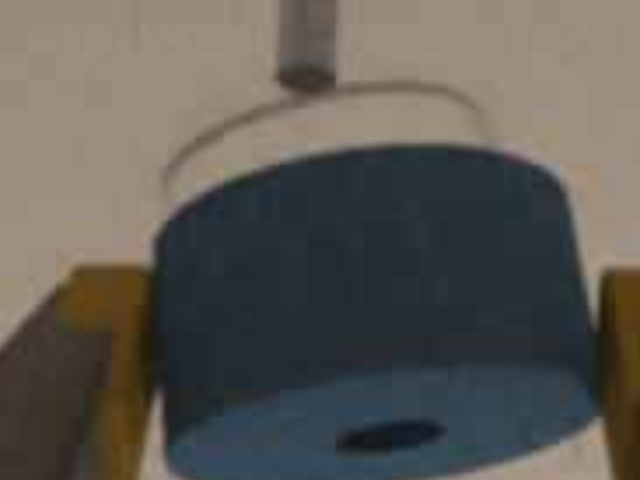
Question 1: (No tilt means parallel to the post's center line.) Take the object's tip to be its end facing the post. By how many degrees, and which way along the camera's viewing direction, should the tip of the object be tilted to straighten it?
2.9° away from the camera

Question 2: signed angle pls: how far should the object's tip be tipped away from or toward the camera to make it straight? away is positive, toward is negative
+2.9°

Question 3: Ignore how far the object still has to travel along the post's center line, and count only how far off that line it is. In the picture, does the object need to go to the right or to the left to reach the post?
It needs to go to the left.

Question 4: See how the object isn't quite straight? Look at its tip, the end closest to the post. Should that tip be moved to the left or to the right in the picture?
Right

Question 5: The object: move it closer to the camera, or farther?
Farther

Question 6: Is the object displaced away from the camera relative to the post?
No
